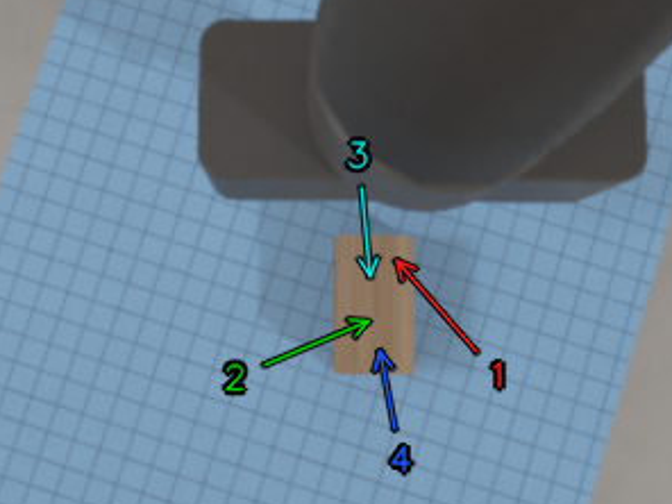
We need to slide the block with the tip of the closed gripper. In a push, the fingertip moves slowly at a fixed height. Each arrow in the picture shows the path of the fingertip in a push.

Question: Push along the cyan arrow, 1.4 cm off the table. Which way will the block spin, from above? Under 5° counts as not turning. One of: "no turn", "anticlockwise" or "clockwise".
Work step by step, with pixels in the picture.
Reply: The push goes from (361, 186) to (370, 276).
In the picture, it goes mostly down.
The center of mass is at (372, 304).
The push's line passes through the center of mass.
Pushing down, through the center of mass, slides it with almost no turn.
Answer: no turn
